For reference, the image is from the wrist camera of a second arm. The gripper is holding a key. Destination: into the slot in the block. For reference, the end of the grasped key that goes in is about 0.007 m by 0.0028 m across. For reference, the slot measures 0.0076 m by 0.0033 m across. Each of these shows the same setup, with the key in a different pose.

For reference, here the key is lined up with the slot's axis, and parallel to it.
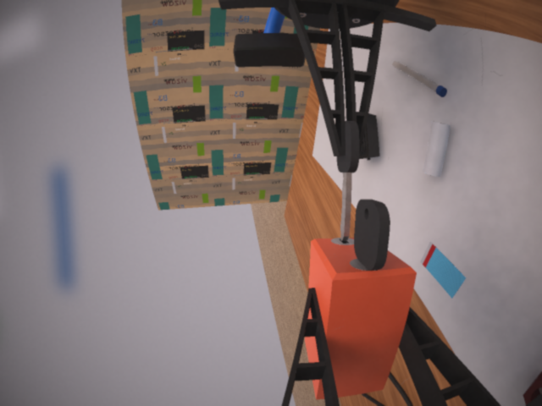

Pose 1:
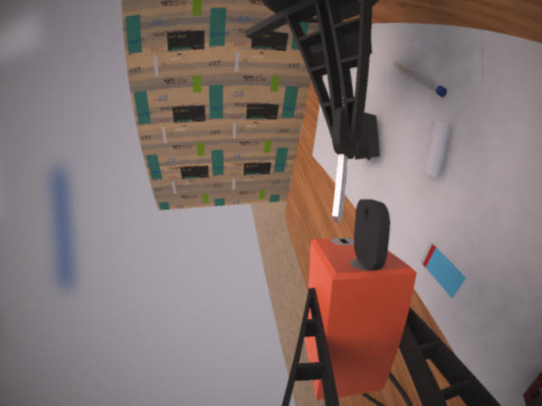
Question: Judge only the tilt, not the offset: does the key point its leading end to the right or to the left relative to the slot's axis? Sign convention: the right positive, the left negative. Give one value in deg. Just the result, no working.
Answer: -5
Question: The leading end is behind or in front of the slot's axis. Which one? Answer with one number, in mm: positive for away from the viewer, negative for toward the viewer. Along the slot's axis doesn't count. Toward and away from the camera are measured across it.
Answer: 0.2
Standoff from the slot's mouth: 9.1 mm

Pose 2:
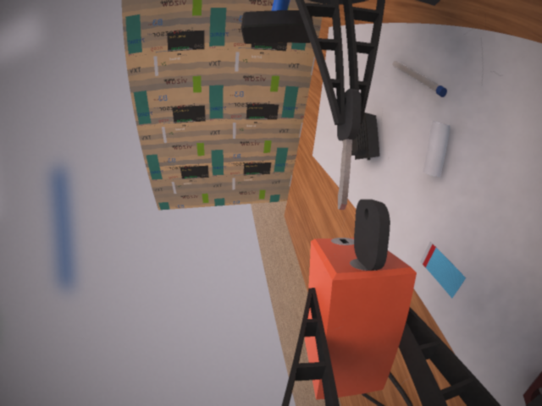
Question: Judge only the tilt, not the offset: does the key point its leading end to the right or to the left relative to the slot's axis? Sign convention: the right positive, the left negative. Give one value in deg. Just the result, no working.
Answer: -4
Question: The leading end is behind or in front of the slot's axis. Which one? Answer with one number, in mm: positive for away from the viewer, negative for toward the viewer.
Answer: -0.9
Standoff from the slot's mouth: 15.8 mm

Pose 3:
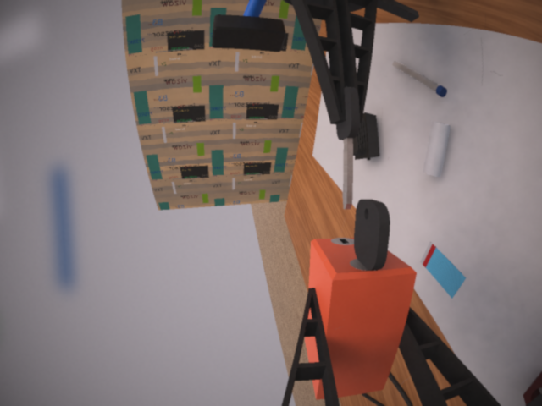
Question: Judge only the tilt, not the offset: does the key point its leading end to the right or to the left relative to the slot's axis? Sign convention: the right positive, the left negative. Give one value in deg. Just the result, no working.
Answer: 0
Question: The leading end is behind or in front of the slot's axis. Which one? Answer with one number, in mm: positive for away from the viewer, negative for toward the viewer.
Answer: -1.4
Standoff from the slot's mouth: 16.1 mm

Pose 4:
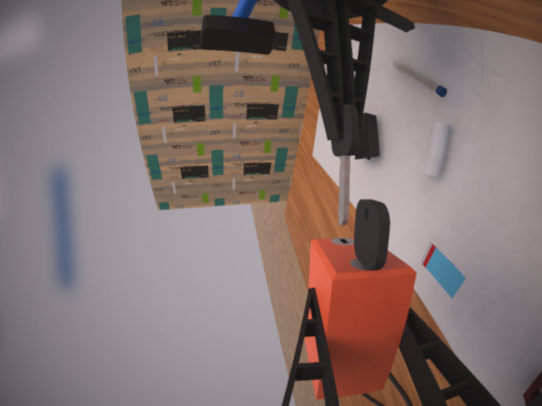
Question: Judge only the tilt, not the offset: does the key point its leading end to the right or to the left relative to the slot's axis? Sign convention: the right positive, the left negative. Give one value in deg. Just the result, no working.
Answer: 0
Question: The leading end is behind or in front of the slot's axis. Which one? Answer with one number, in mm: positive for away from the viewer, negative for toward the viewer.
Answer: -0.4
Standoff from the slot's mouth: 8.2 mm

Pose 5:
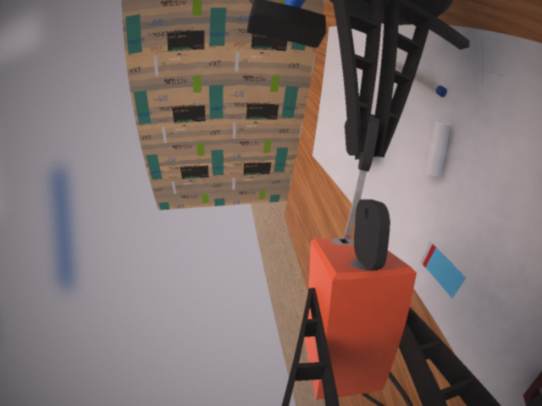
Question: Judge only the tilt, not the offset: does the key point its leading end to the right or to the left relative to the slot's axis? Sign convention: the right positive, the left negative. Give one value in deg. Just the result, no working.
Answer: -11
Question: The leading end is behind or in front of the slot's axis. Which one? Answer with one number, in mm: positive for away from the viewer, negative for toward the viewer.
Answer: -3.6
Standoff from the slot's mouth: 2.3 mm

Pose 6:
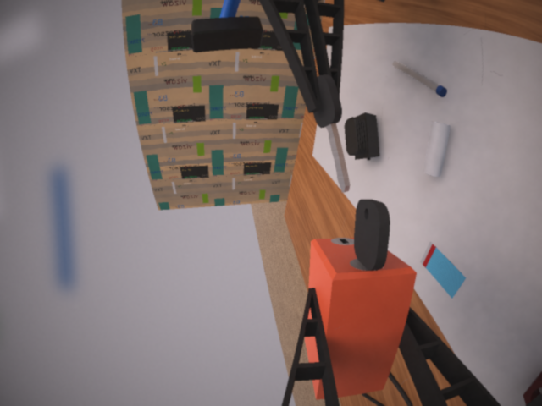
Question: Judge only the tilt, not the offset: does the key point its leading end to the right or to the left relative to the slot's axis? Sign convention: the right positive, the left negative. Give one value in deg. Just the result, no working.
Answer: 13
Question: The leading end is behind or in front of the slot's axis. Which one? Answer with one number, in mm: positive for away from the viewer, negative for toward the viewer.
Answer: 2.3
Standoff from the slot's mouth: 23.9 mm

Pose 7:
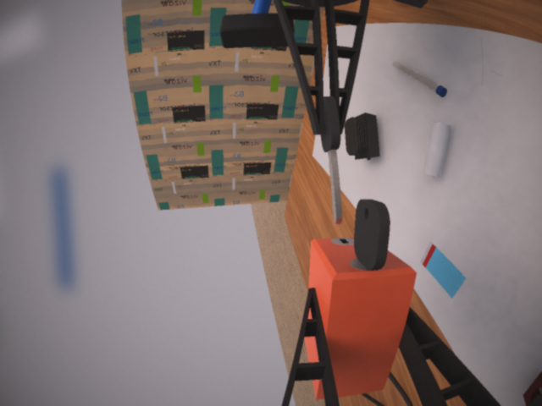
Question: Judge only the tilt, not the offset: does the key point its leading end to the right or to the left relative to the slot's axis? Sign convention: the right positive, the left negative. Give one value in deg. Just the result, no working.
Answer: 6
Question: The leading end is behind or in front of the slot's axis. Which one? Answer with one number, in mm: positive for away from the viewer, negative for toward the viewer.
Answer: -7.8
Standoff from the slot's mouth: 10.3 mm
